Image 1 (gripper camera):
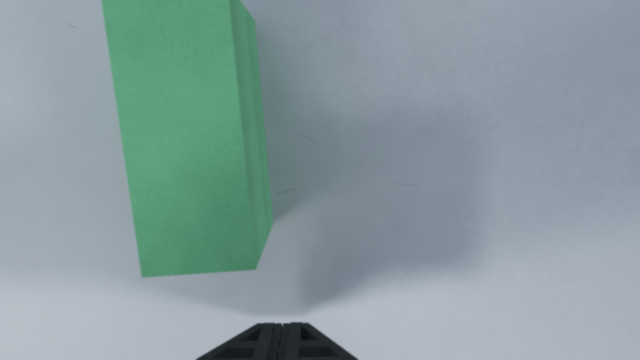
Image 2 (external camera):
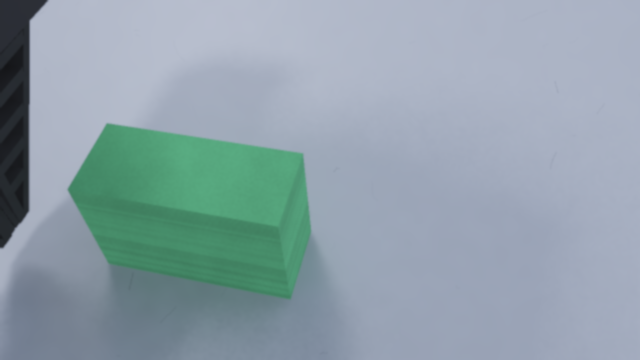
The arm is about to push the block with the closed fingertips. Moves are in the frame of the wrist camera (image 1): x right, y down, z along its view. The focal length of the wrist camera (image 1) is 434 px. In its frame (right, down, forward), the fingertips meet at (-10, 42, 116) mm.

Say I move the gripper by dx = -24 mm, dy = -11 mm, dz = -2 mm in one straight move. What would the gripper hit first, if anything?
Nothing
